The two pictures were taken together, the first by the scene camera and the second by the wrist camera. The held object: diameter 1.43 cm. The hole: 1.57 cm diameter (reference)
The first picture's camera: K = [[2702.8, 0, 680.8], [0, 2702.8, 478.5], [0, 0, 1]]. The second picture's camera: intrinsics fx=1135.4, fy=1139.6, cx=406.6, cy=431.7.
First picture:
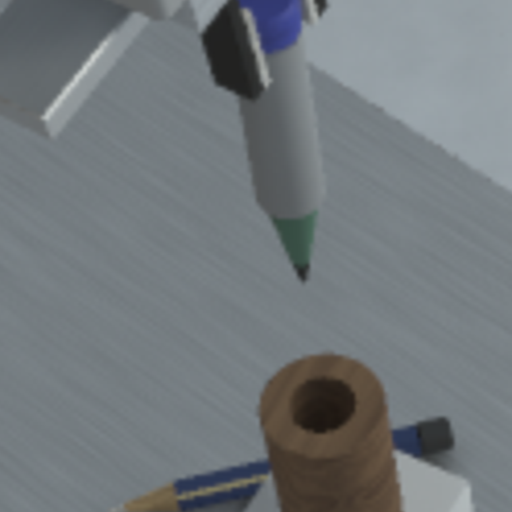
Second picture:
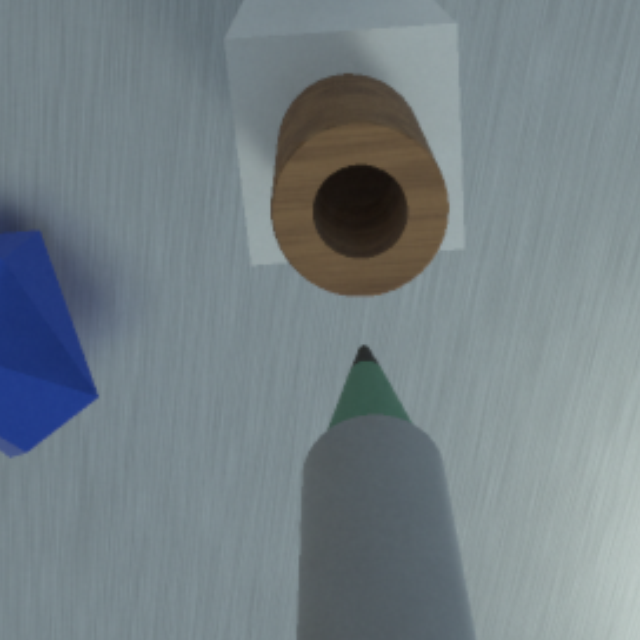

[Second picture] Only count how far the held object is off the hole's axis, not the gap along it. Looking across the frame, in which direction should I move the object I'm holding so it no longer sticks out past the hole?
To the right.
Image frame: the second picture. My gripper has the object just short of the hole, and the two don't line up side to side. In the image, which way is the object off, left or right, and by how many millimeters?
Left, 2.2 mm
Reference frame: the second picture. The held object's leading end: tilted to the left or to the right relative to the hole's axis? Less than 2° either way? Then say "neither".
neither
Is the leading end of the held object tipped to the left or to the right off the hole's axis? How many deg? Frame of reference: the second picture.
right, 1°
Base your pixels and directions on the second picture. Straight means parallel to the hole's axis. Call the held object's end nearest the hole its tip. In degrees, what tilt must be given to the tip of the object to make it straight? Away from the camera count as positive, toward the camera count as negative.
+2°
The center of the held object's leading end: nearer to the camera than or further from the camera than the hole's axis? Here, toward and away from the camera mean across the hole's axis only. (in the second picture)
further
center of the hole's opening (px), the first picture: x=322, y=404
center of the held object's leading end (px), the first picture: x=303, y=279
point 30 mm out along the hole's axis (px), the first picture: x=307, y=327
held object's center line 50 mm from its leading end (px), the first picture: x=280, y=133
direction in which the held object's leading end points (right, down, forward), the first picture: [-0.03, 0.51, 0.86]
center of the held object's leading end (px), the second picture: x=364, y=350
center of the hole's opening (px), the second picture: x=360, y=212
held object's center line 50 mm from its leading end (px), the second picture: x=382, y=591
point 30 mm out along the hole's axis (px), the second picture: x=369, y=269
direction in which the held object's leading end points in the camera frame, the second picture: [-0.06, -0.47, 0.88]
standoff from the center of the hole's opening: 5.19 cm
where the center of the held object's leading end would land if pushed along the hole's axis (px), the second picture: x=349, y=232
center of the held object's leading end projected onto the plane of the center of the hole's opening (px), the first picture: x=330, y=416
